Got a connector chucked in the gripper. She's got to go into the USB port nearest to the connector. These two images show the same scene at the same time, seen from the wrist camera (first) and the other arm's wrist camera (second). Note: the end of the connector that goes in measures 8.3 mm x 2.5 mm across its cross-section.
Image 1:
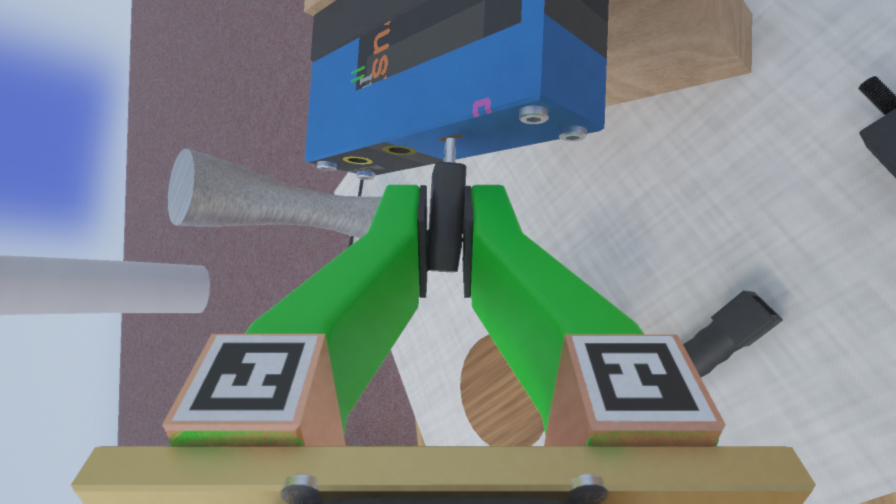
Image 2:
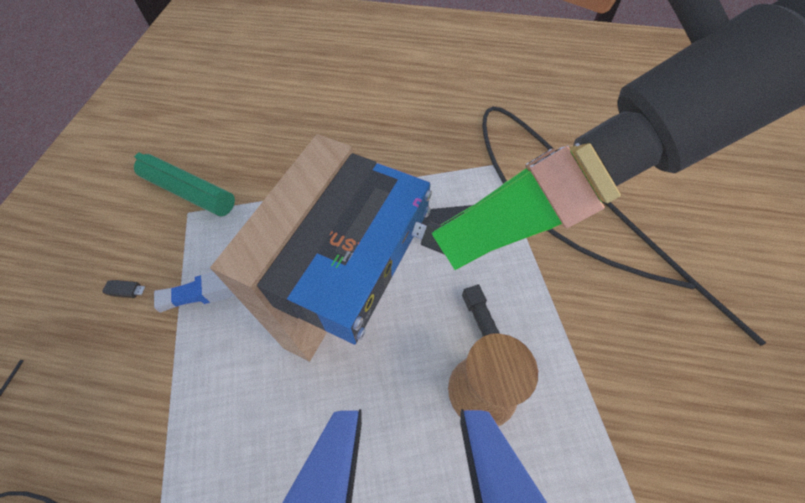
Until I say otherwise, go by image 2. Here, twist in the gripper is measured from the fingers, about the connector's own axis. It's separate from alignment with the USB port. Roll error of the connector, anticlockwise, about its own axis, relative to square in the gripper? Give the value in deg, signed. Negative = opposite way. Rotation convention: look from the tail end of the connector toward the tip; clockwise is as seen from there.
-5
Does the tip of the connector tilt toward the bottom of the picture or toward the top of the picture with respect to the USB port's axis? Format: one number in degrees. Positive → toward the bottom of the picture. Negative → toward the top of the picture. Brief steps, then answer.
Tip at (413, 228)
10 mm back along its center line: (430, 235)
If it were straight, that would be at (430, 235)
The difference has a component of 0.0 px toward the bottom of the picture
At about 1.82 px/mm, that's 0.0 / 1.82 = 0.0 mm
Its tail end leans asin(0.0 / 10) = 0° that way
Final answer: 0
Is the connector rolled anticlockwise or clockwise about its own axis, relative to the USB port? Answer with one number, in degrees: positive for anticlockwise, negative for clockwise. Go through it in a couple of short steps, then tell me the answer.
Across its tip, its midline runs from (411, 235) to (416, 221)
Matched to the USB port, that would run from (410, 234) to (416, 223)
So it's rolled about 39° anticlockwise
Final answer: +39
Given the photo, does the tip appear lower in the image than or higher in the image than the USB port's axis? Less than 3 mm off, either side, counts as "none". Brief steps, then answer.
Tip at (413, 228), USB port at (405, 237)
Gap along the axis ≈ 2.9 mm
Pushed straight in, it lands at (409, 226)
Its miss has a component of 11.3 px toward the top of the picture
Scale that way ≈ 1.79 px/mm
Offset = 11.3 / 1.79 = 6.3 mm
Final answer: higher
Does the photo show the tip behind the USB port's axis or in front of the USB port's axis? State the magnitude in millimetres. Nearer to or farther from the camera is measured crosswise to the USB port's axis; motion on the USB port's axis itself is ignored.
1.6 mm in front
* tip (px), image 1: (450, 141)
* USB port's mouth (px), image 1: (450, 137)
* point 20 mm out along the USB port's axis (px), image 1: (446, 211)
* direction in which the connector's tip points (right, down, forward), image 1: [0.06, -1.00, 0.07]
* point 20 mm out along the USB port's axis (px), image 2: (438, 250)
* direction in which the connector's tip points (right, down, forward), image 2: [-0.90, -0.37, 0.23]
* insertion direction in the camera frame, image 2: [-0.90, -0.37, 0.22]
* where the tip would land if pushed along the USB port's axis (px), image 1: (451, 130)
